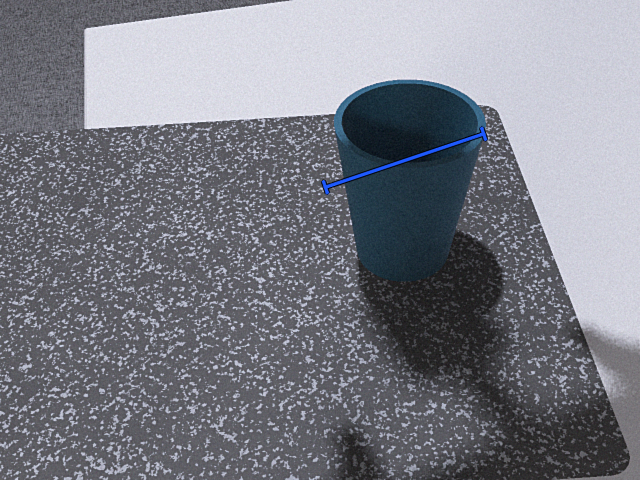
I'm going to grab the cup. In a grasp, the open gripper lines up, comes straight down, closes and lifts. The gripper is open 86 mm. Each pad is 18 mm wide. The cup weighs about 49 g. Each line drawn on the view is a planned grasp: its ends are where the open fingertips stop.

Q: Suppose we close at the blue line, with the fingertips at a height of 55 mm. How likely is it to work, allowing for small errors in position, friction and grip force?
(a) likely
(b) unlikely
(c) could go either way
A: a
